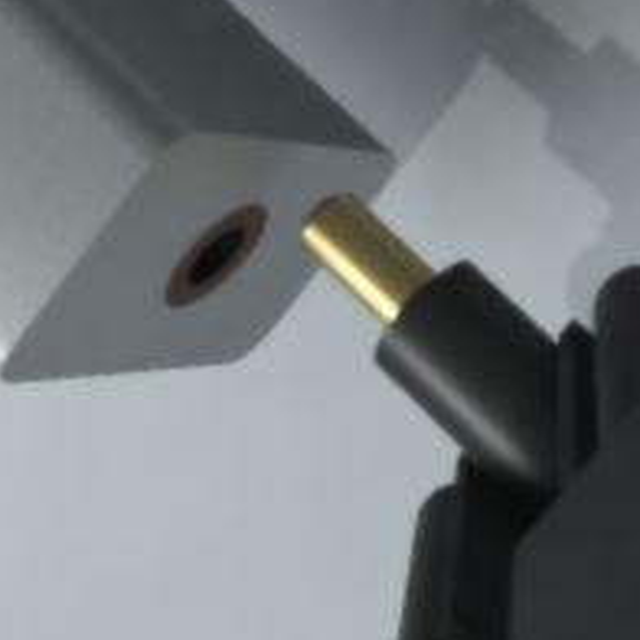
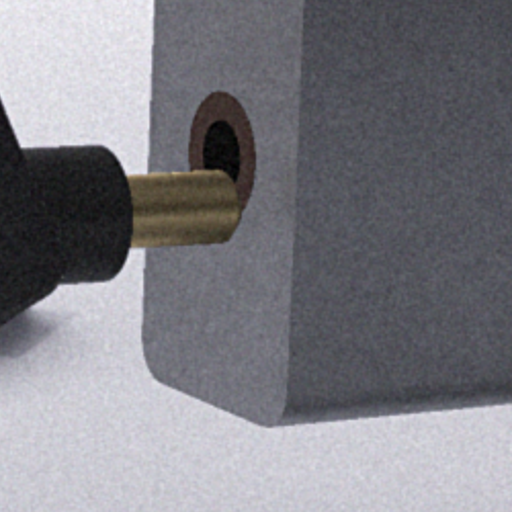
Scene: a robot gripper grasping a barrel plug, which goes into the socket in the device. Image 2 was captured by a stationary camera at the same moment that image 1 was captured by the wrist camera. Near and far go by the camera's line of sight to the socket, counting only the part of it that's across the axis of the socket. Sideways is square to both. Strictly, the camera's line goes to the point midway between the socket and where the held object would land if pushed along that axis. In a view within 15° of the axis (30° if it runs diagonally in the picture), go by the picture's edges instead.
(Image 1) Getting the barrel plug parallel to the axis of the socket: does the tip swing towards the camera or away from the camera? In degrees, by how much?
0 degrees

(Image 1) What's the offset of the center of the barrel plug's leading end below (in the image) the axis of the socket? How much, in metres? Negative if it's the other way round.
-0.0077

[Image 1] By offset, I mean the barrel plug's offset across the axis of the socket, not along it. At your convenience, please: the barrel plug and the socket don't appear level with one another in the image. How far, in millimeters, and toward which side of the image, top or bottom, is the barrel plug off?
Toward the top, 7.7 mm
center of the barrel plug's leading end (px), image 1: [320, 213]
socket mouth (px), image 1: [216, 256]
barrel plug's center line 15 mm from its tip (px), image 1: [462, 350]
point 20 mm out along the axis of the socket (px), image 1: [402, 442]
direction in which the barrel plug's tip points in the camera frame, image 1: [-0.68, -0.61, 0.40]
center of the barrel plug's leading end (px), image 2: [229, 206]
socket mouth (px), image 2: [221, 156]
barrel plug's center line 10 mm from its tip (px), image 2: [112, 212]
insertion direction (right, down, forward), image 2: [0.88, -0.03, 0.48]
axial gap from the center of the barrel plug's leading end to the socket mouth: 0.0035 m
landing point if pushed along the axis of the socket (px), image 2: [268, 204]
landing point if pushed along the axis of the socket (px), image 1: [289, 183]
